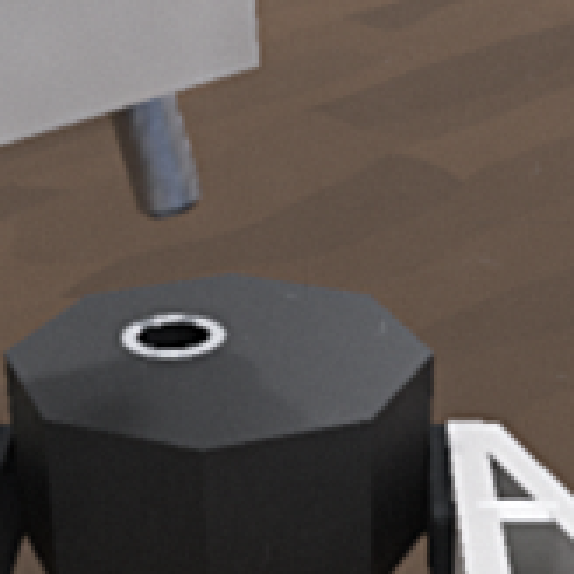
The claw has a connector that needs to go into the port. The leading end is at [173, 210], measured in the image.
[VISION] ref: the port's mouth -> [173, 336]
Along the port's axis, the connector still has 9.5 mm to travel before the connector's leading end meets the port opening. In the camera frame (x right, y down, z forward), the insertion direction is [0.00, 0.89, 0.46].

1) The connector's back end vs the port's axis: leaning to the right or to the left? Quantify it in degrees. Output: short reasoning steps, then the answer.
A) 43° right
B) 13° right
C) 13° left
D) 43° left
Leading end at [173, 210]
10 mm back along its center line: [138, 92]
If it were straight, that would be at [167, 91]
The difference has a component of 28.8 px to the left
At about 12.62 px/mm, that's 28.8 / 12.62 = 2.3 mm
Its back end leans asin(2.3 / 10) = 13° that way, so its leading end points to the right
So: C
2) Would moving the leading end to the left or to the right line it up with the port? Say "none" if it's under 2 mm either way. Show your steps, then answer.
Leading end at [173, 210], port at [173, 336]
Gap along the axis ≈ 9.5 mm
Pushed straight in, it lands at [178, 317]
Its miss has a component of 5.4 px to the right
Scale that way ≈ 12.08 px/mm
Offset = 5.4 / 12.08 = 0.4 mm
So: none
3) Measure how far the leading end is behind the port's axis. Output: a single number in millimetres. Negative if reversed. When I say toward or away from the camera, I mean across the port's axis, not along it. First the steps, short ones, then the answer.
Leading end at [173, 210], port at [173, 336]
Gap along the axis ≈ 9.5 mm
Pushed straight in, it lands at [178, 317]
Its miss has a component of 18.2 px away from the viewer
Scale that way ≈ 4.74 px/mm
Offset = 18.2 / 4.74 = 3.8 mm
So: 3.8
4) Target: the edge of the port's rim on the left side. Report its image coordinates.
[136, 337]
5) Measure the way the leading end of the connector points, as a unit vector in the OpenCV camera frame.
[0.24, 0.90, 0.38]
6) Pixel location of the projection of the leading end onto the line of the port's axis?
[168, 226]
